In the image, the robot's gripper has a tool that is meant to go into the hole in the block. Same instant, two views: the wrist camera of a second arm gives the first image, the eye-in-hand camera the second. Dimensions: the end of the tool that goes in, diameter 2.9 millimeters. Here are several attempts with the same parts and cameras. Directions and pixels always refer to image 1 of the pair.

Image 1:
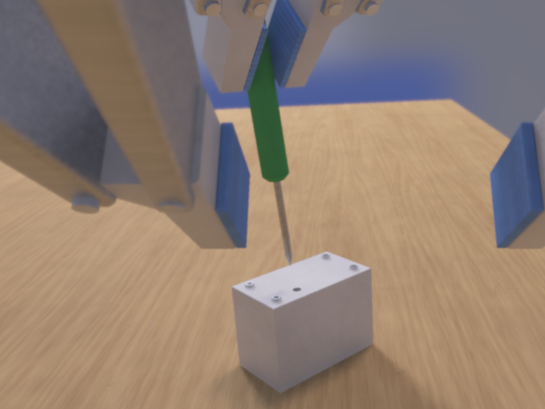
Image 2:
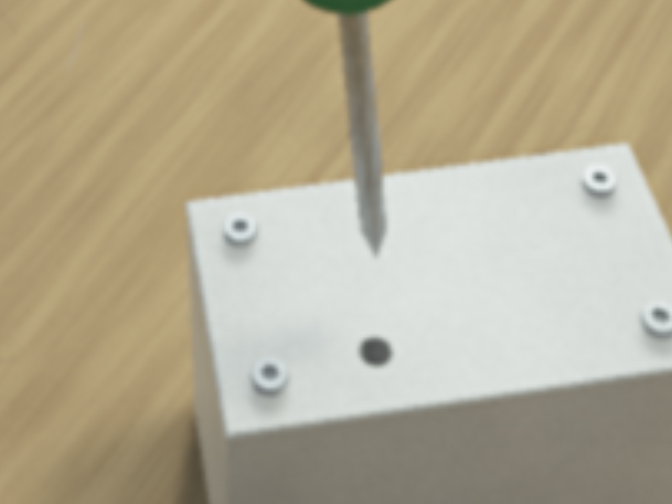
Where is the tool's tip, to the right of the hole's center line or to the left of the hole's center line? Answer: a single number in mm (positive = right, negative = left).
-2.0
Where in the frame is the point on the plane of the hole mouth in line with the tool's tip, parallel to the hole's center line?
[292, 285]
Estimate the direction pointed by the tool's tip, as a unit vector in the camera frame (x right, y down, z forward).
[0.12, 0.93, 0.34]

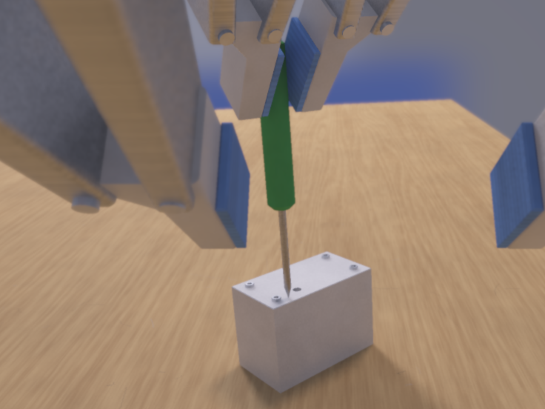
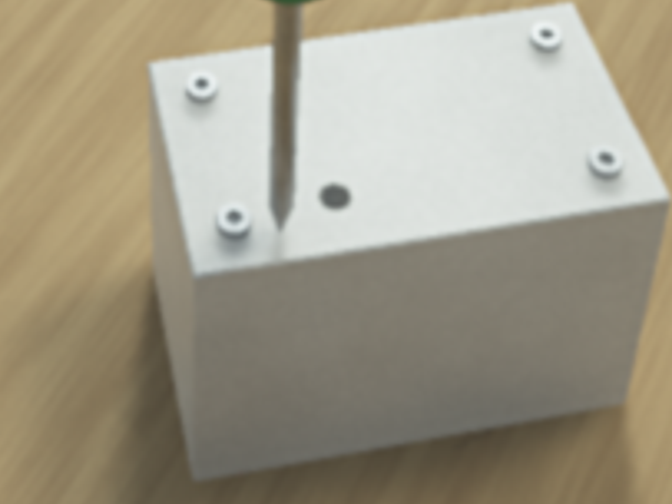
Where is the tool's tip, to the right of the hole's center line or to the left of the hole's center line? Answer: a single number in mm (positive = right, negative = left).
-3.7
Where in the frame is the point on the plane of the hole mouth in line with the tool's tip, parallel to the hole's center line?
[288, 297]
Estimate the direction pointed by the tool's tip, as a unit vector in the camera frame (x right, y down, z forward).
[0.04, 0.95, 0.30]

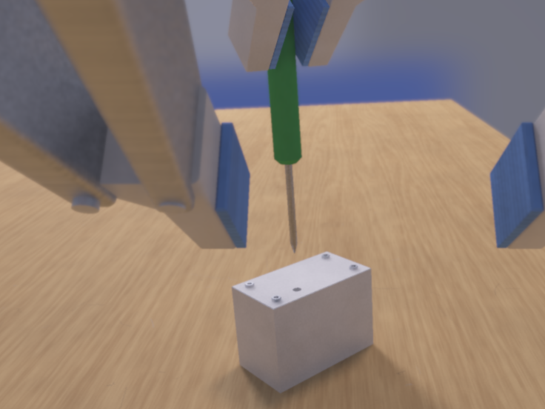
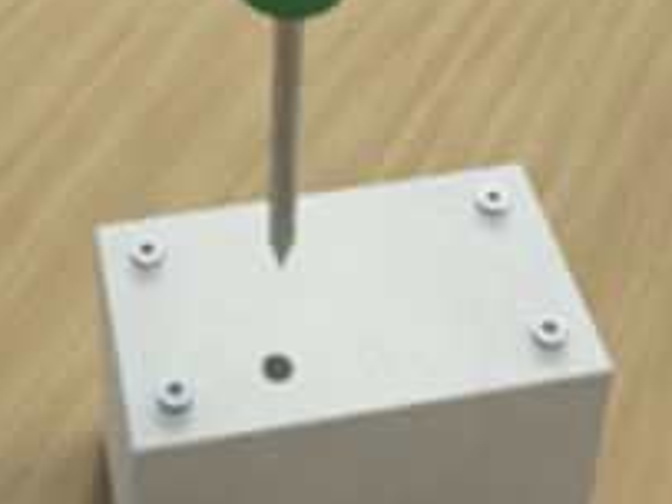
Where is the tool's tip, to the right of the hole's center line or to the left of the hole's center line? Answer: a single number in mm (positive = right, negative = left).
0.0
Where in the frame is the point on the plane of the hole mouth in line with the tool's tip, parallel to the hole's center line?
[297, 289]
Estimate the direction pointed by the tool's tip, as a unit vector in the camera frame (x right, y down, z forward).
[0.04, 0.95, 0.30]

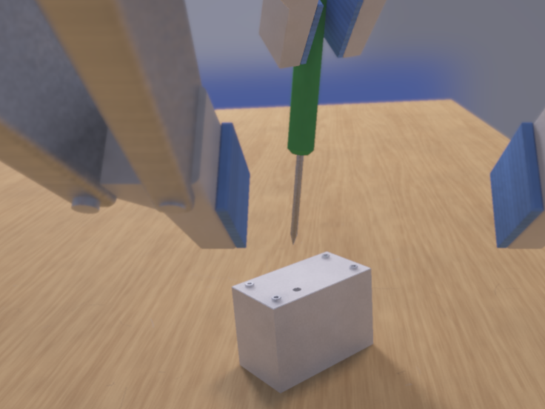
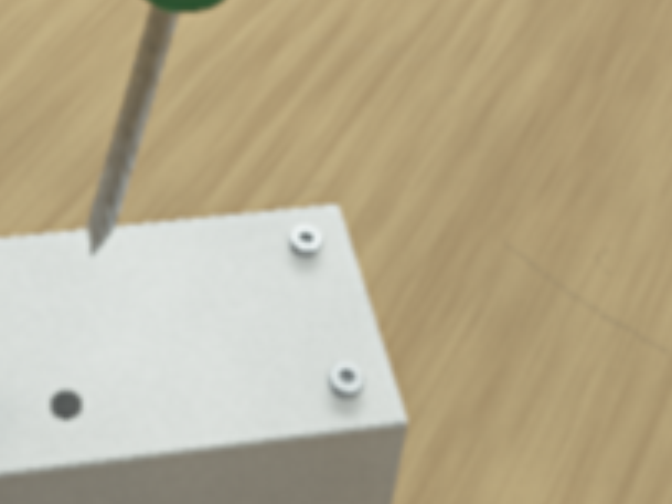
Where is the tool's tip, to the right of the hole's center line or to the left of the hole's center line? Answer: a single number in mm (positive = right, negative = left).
-0.4
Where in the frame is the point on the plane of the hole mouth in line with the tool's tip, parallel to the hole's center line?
[295, 284]
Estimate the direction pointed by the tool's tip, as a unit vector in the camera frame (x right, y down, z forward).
[-0.09, 0.97, 0.22]

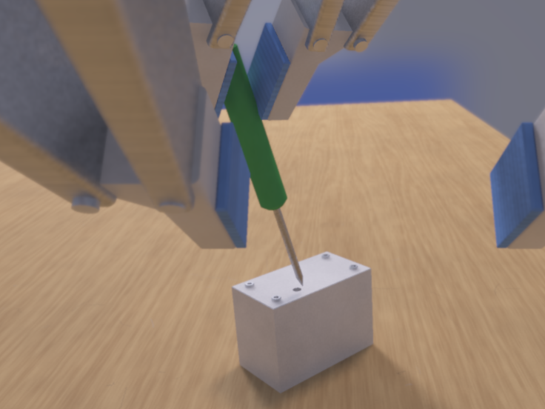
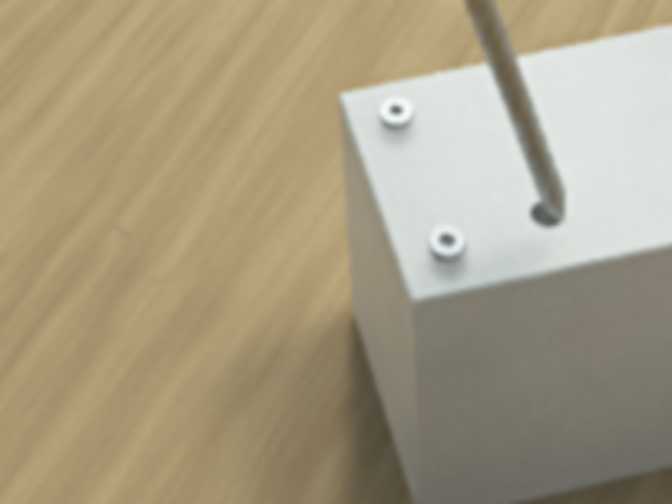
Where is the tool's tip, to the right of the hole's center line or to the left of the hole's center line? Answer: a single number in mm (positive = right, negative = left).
2.4
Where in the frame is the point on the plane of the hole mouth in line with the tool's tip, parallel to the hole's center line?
[303, 291]
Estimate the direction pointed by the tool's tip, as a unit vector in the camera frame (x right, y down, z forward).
[0.25, 0.87, 0.43]

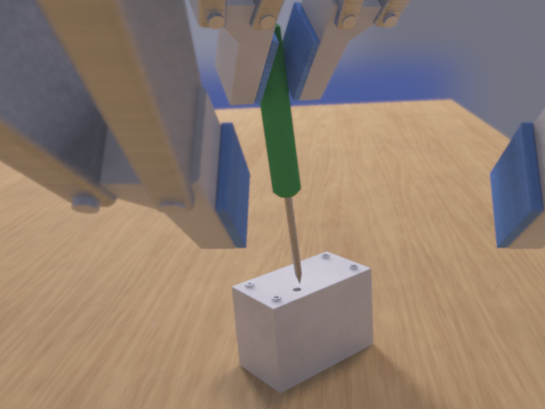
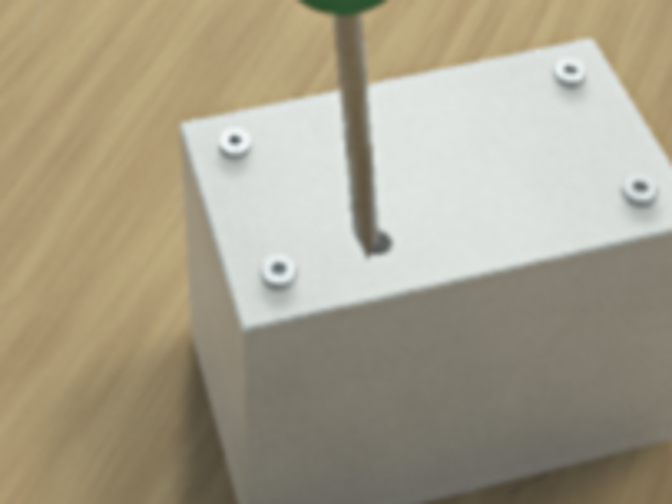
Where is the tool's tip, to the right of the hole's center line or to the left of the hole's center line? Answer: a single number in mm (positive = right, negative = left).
1.3
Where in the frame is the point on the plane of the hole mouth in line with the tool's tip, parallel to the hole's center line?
[300, 296]
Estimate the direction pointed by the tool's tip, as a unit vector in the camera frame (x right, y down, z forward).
[0.10, 0.94, 0.34]
